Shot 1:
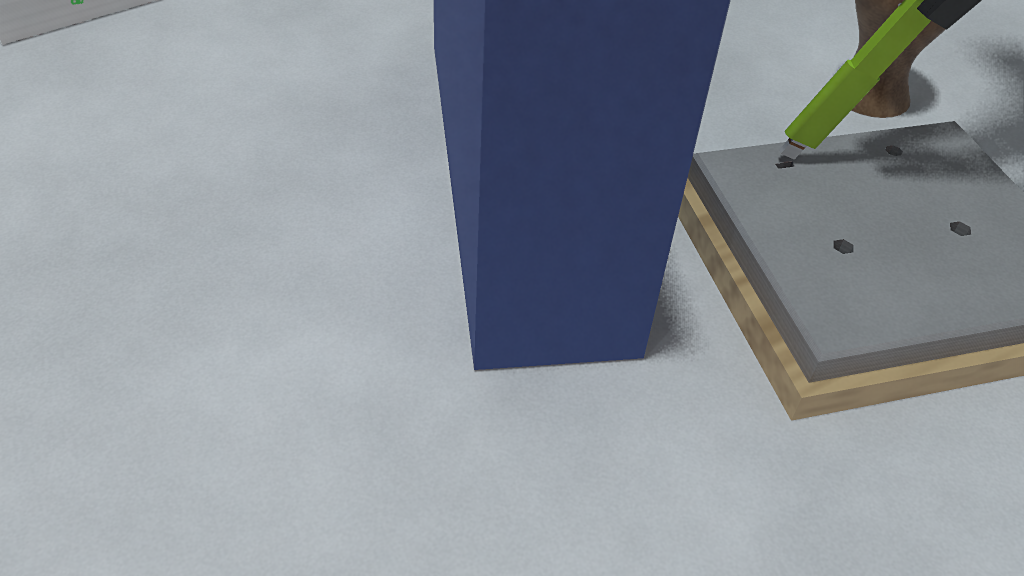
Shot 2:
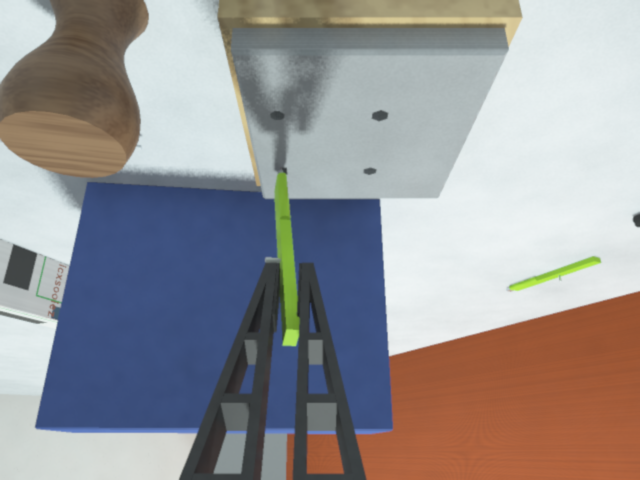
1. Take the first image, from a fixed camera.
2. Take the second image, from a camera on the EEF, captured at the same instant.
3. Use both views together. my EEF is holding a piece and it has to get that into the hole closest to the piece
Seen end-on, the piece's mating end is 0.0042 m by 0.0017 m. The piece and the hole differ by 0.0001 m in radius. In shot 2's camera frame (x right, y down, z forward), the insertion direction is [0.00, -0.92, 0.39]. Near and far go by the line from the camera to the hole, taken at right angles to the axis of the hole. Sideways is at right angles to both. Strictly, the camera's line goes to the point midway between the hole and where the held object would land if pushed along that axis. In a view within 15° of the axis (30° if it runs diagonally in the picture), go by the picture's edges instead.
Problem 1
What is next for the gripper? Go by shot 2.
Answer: Swing the piece's rear end 4 degrees left and 24 degrees farther from the camera, pivoting on its tip. Twist it 12 degrees counterclockwise, as seen from its rear end. Shift the piece 1.5 mm right. Then slide it straight in.

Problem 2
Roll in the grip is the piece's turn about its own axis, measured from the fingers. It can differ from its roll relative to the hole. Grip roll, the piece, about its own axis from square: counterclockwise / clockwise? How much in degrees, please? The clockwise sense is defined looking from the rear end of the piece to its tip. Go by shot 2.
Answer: Clockwise, 11 degrees
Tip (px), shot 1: x=786, y=154
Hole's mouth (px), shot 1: x=785, y=164
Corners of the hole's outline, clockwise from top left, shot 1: x=775, y=163, x=791, y=161, x=795, y=166, x=778, y=168
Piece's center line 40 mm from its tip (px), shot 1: x=908, y=20
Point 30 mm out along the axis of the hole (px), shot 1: x=821, y=56
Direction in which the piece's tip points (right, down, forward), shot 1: [-0.45, 0.62, 0.65]
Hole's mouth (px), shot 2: x=284, y=171
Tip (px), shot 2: x=279, y=175
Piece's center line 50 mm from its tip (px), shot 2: x=287, y=287
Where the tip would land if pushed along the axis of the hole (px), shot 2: x=279, y=170
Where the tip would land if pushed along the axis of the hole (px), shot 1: x=784, y=160

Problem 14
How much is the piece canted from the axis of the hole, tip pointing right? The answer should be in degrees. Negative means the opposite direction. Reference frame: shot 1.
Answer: -22

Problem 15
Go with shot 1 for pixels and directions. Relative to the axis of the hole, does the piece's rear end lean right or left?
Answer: Right
